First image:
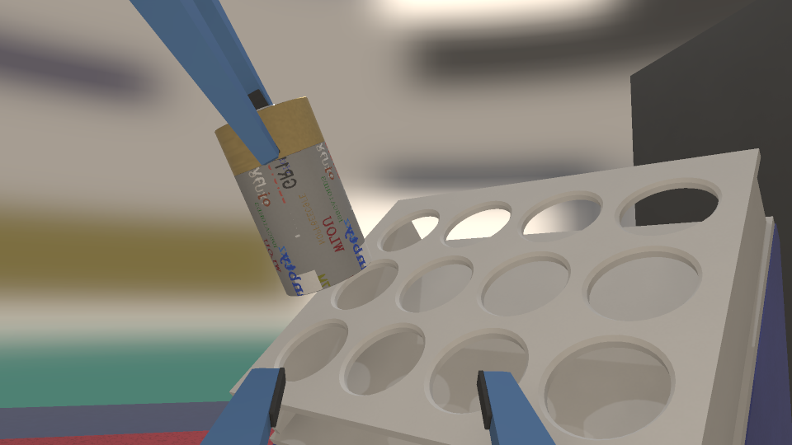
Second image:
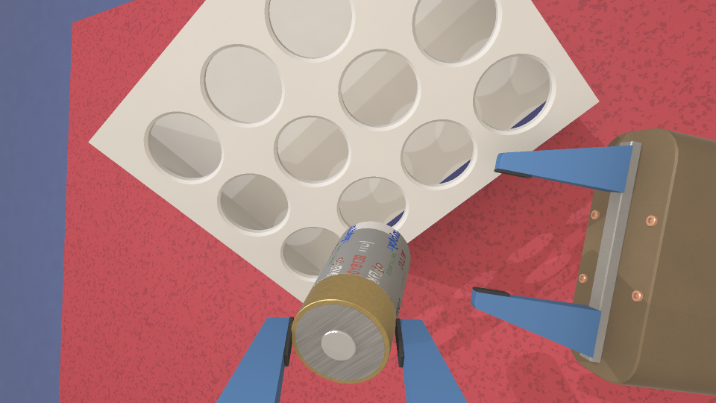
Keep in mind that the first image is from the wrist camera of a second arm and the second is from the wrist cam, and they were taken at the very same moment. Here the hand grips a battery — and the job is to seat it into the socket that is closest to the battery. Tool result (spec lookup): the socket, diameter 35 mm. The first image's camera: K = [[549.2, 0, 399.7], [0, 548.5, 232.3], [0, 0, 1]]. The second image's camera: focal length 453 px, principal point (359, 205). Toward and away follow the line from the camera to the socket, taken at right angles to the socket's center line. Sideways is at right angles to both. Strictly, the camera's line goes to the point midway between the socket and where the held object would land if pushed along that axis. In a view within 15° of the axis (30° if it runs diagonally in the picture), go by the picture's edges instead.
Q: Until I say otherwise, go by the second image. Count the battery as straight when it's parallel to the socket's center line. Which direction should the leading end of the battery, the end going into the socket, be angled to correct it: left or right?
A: left

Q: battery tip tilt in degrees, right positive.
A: 12.2

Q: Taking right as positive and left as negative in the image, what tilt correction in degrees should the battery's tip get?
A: -12.2°

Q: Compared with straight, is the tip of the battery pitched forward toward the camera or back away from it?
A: The tip is pitched back away from the camera.

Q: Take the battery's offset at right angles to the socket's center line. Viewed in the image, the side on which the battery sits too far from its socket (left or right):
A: Left
